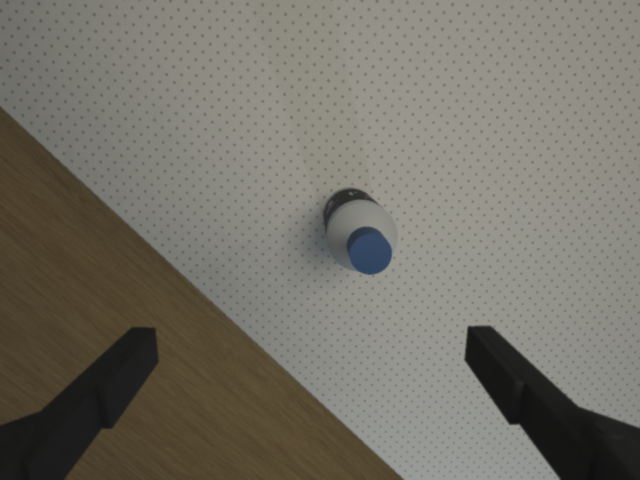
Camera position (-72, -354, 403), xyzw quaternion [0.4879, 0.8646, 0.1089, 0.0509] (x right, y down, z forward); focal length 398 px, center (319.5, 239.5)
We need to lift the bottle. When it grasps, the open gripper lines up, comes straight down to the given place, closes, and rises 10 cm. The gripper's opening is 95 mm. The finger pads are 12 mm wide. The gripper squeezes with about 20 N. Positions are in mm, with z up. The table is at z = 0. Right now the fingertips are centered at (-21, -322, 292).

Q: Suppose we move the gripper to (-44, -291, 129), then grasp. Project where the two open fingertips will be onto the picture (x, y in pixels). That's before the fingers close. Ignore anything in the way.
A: (300, 225) and (434, 225)

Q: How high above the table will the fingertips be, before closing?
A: 129 mm

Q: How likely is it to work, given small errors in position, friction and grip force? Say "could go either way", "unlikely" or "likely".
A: unlikely
